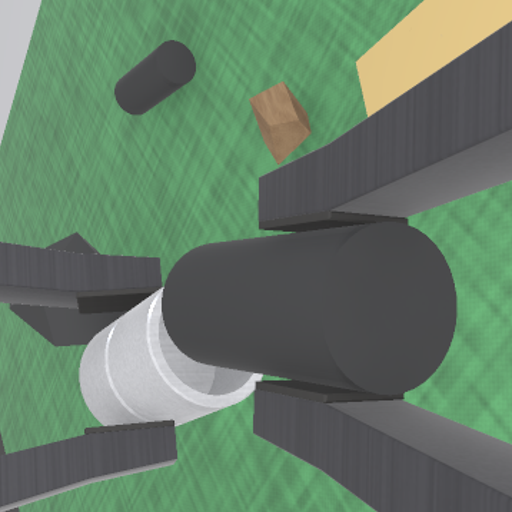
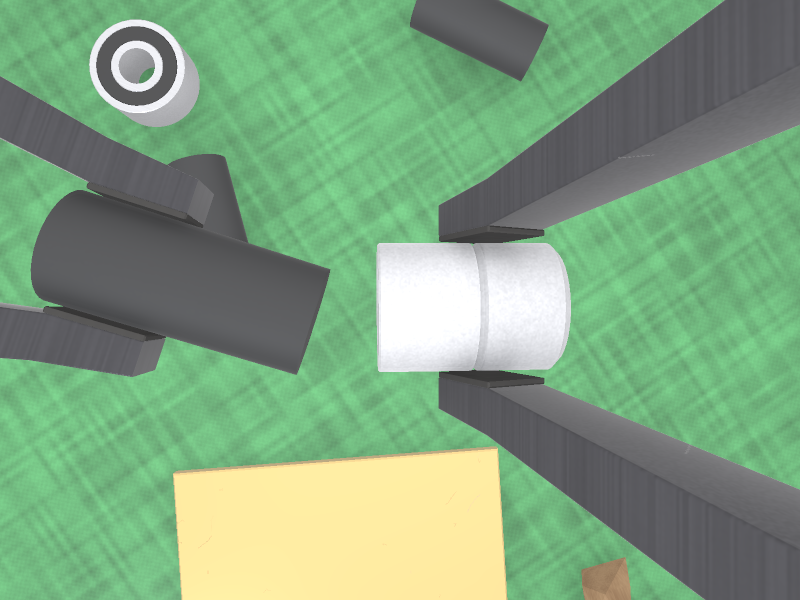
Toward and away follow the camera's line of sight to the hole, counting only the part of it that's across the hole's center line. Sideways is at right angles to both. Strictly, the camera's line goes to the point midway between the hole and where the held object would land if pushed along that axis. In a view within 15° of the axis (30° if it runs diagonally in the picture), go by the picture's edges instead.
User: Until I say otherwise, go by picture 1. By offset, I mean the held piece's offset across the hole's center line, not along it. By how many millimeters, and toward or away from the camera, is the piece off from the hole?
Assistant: 3.4 mm toward the camera.

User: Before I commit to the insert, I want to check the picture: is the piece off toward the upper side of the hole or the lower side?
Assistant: It's off toward the upper side in the picture.

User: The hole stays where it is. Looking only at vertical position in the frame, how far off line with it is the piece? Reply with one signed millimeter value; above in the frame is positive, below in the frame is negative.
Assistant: +4.7 mm

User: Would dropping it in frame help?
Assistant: Yes

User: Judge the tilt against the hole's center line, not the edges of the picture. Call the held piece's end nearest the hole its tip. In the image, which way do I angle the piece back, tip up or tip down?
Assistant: Tip down

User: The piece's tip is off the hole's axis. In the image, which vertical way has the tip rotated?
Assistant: Up

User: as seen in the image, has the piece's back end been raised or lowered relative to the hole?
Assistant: it's been lowered.

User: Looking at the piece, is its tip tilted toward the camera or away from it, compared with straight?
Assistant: away
